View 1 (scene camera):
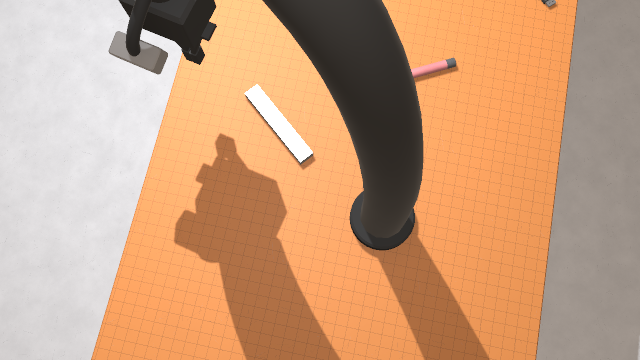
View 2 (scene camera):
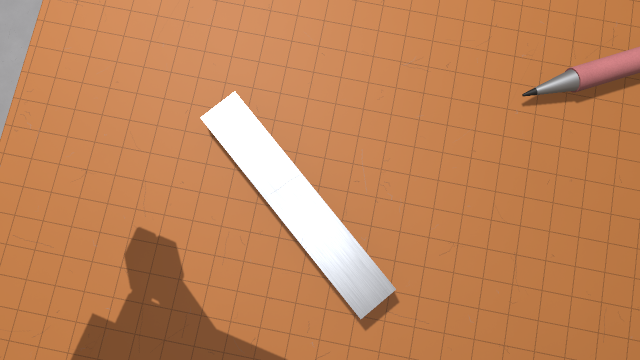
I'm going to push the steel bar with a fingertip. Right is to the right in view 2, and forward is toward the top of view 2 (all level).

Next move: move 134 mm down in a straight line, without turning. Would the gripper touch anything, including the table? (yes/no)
yes
